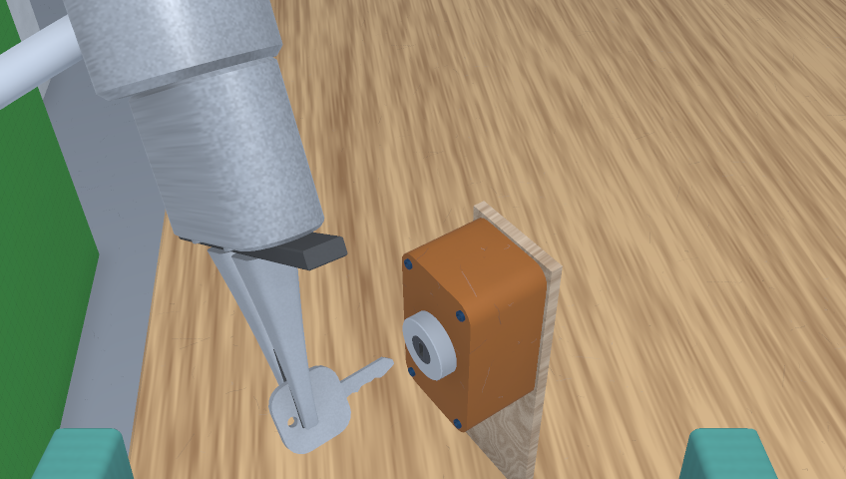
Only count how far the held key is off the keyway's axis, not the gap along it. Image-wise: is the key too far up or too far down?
Too far up
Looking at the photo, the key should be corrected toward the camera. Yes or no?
No
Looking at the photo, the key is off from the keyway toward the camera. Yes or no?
Yes
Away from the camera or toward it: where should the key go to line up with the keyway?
Away from it
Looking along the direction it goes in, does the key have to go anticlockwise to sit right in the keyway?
No
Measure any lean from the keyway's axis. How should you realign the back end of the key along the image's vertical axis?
Tilt it up
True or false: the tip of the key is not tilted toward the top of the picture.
False
